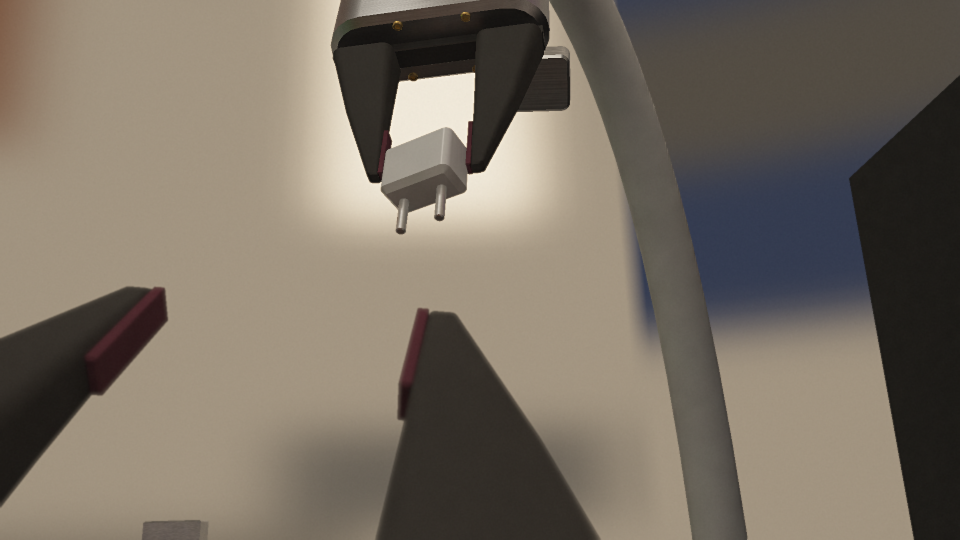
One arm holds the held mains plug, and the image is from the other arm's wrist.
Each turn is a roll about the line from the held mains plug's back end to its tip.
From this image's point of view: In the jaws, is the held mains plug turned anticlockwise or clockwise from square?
anticlockwise
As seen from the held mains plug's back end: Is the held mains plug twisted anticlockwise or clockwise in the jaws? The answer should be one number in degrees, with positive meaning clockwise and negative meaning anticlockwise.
19
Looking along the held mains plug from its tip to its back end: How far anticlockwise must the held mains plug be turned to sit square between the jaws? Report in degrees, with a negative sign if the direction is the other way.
-19
